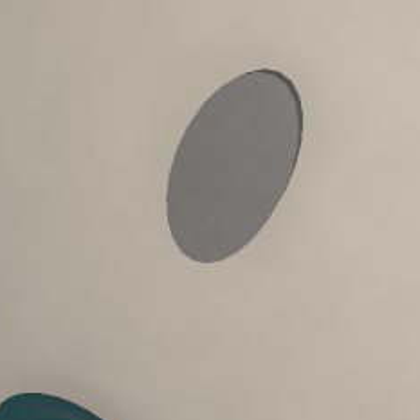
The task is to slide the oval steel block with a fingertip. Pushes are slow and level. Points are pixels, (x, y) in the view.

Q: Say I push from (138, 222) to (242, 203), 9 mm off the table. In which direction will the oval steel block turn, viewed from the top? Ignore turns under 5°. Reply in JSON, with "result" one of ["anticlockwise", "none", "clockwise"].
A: {"result": "anticlockwise"}
